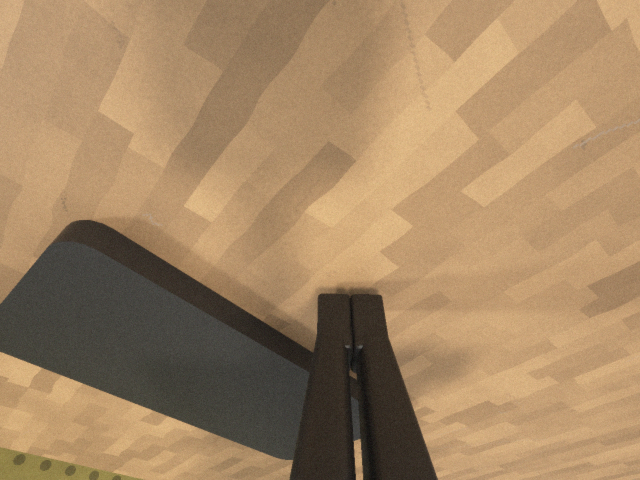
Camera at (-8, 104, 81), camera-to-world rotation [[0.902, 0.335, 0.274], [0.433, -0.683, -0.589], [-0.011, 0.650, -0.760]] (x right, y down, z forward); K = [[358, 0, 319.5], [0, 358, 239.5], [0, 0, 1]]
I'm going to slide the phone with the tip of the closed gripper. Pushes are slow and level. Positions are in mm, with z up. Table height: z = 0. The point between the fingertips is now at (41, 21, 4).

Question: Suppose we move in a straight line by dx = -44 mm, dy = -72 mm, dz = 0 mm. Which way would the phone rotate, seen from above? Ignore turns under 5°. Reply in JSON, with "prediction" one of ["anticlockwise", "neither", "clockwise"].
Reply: {"prediction": "anticlockwise"}
